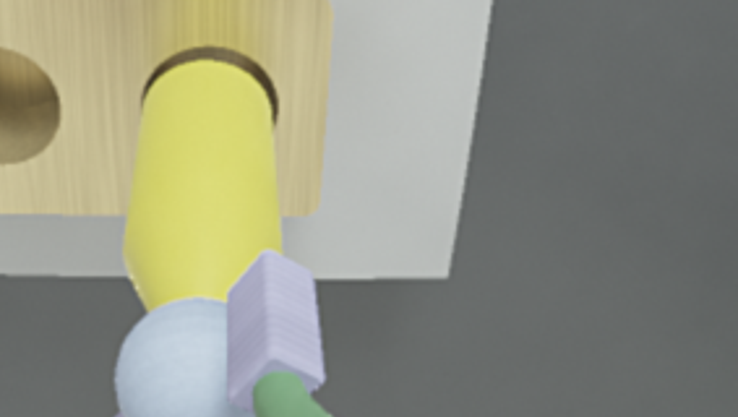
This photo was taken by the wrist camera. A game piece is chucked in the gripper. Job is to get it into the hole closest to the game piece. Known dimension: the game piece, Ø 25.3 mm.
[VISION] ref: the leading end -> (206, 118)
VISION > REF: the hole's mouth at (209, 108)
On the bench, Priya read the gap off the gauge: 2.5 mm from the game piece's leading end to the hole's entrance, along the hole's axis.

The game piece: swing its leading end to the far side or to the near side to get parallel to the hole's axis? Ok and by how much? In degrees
0°
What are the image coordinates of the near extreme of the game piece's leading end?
(208, 62)
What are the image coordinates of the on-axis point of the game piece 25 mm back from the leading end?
(204, 189)
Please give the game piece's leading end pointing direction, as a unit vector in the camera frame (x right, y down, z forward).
[0.00, -0.52, 0.85]
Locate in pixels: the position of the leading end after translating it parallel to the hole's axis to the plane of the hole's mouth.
(206, 111)
